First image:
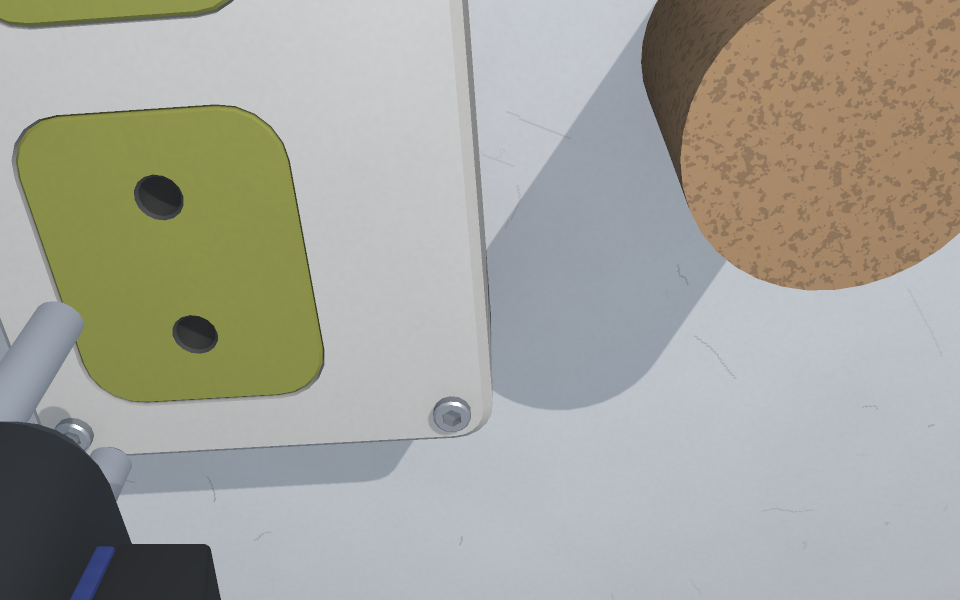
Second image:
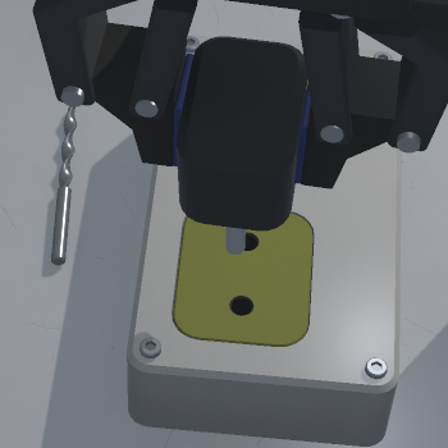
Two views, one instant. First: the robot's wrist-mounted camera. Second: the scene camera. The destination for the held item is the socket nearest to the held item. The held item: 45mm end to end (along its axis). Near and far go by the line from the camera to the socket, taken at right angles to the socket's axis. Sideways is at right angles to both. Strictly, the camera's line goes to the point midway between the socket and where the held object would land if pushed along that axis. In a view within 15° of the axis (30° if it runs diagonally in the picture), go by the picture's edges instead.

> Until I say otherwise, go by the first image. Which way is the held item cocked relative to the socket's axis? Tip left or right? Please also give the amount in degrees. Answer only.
left, 4 deg

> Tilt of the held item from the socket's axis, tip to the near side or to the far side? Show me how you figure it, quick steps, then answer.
Tip at [88, 391]
10 mm back along its center line: [48, 467]
If it were straight, that would be at [46, 456]
The difference has a component of 9.8 px to the far side
At about 8.27 px/mm, that's 9.8 / 8.27 = 1.2 mm
Its back end leans asin(1.2 / 10) = 7° that way, so its tip points to the near side
=> near side

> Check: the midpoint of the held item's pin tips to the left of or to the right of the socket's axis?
left

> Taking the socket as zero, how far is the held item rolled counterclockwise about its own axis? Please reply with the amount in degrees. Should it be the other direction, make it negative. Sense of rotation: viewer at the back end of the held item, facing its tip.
-4

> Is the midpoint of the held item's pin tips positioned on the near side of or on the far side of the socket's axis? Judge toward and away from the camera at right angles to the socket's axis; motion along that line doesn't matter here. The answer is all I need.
far side

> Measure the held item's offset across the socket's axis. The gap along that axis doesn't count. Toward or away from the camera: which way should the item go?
Toward the camera
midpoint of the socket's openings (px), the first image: [177, 269]
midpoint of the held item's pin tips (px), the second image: [241, 211]
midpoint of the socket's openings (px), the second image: [244, 273]
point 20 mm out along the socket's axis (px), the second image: [248, 221]
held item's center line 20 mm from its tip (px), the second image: [242, 163]
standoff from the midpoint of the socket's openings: 24.7 mm
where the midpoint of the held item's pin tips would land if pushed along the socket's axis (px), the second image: [236, 275]
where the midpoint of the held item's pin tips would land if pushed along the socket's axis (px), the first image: [164, 275]

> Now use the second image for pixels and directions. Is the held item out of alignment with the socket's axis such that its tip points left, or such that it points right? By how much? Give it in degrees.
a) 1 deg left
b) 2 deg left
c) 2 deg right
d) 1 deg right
c

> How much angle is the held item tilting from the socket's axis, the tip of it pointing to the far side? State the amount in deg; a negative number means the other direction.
7
